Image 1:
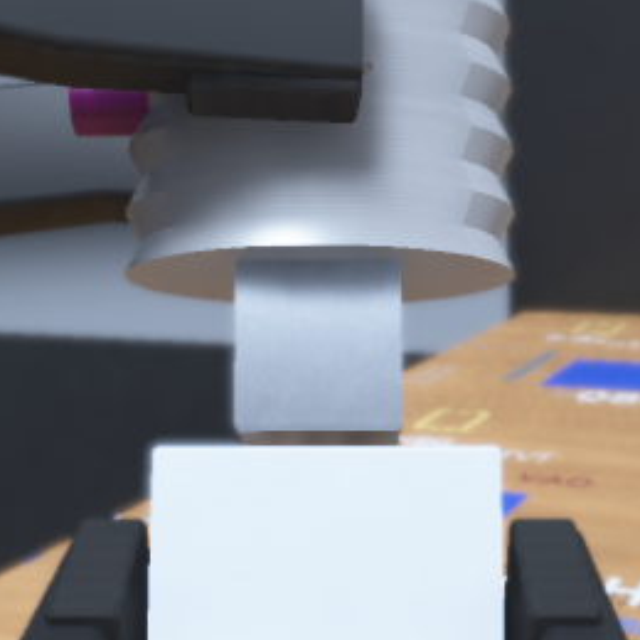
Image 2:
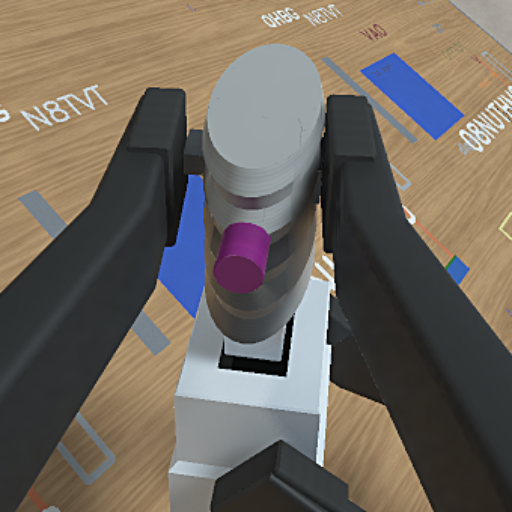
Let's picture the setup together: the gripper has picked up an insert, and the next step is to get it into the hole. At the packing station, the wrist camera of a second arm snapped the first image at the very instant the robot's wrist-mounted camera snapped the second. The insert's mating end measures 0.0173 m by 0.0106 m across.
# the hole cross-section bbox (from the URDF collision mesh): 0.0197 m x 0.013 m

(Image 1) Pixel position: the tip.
(319, 441)
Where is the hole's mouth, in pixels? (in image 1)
(330, 473)
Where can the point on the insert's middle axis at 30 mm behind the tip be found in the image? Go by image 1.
(320, 176)
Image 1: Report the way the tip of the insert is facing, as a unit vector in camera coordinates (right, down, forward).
[0.00, 0.99, -0.15]
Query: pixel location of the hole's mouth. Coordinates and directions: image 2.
(259, 332)
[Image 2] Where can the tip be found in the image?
(258, 324)
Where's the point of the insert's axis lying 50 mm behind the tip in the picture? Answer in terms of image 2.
(266, 103)
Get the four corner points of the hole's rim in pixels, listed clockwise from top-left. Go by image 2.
(234, 292), (296, 299), (286, 377), (217, 368)
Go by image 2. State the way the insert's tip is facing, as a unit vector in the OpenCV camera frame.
[-0.03, 0.87, 0.50]
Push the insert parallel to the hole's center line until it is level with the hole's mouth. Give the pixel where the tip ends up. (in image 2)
(258, 336)
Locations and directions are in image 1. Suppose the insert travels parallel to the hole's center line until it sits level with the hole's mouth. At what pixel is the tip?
(319, 473)
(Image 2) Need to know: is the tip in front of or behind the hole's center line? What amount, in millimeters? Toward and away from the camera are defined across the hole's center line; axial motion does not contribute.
in front, 1.1 mm
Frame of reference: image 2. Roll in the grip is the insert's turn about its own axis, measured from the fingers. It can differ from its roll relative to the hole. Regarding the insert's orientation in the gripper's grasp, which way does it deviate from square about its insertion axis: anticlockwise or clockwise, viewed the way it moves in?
Clockwise
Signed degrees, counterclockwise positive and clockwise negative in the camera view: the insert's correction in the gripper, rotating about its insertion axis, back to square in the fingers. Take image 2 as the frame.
5.7°
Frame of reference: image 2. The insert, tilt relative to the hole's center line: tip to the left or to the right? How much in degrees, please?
left, 0.1°
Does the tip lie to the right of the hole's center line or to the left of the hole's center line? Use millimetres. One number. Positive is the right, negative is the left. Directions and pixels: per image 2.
-0.1
